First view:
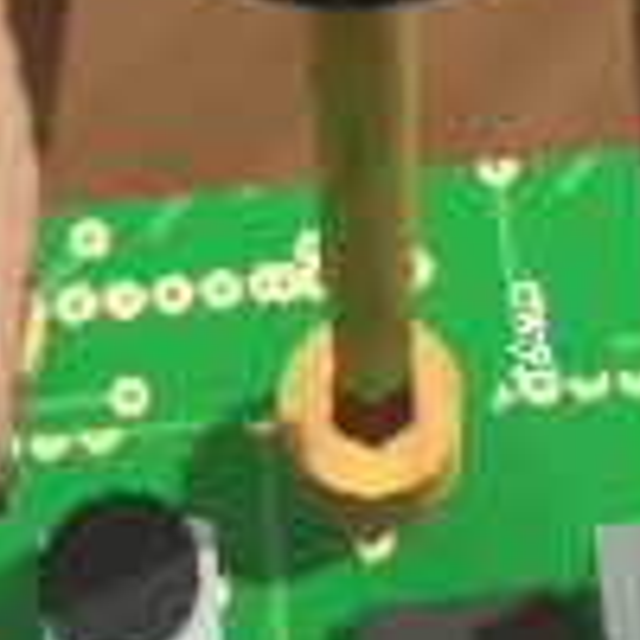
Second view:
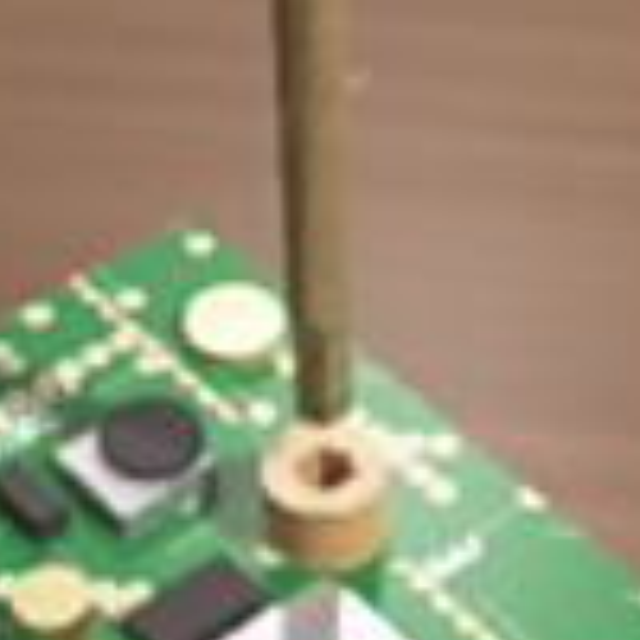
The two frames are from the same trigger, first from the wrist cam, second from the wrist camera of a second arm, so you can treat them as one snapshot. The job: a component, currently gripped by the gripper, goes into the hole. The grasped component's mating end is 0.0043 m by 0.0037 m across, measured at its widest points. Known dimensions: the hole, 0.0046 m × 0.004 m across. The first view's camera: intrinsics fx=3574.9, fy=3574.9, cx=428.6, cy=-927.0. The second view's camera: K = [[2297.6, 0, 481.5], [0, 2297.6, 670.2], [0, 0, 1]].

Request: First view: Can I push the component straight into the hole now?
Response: Yes. It's lined up and straight, so guide it straight in.
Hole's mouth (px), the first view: (370, 401)
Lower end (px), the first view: (371, 360)
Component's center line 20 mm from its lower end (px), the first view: (365, 196)
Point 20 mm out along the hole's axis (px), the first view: (365, 246)
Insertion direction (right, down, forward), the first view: [0.00, 0.63, 0.78]
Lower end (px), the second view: (322, 410)
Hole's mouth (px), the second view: (323, 466)
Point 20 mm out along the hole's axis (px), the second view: (316, 252)
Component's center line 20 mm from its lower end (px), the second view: (314, 183)
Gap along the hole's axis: 5.8 mm
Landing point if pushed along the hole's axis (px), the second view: (324, 467)
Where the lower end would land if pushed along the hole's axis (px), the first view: (373, 402)
